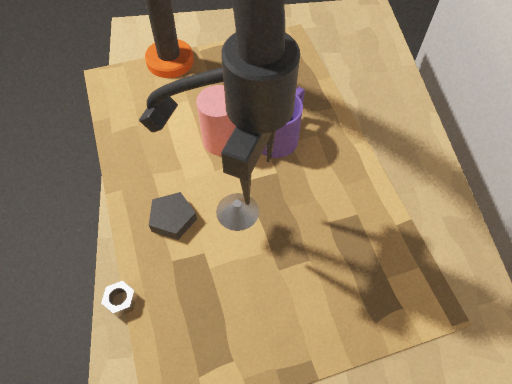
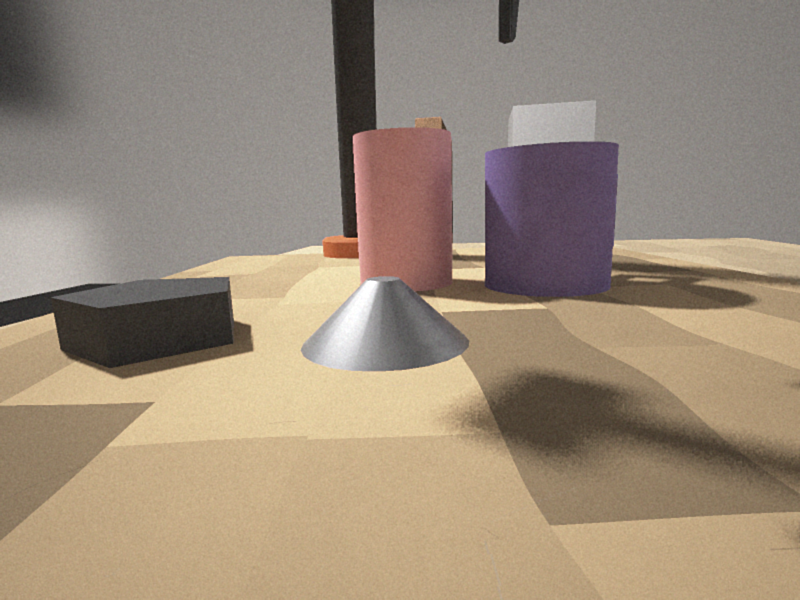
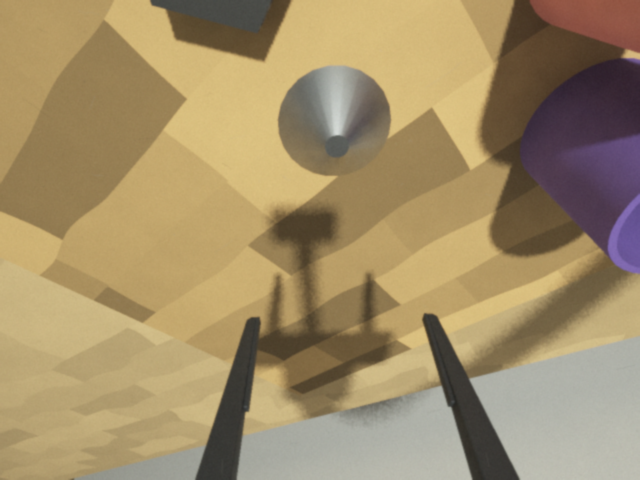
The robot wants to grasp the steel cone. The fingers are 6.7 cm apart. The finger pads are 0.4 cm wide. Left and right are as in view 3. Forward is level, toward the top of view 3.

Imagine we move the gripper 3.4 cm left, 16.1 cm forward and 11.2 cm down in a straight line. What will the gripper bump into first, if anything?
The pentagonal block
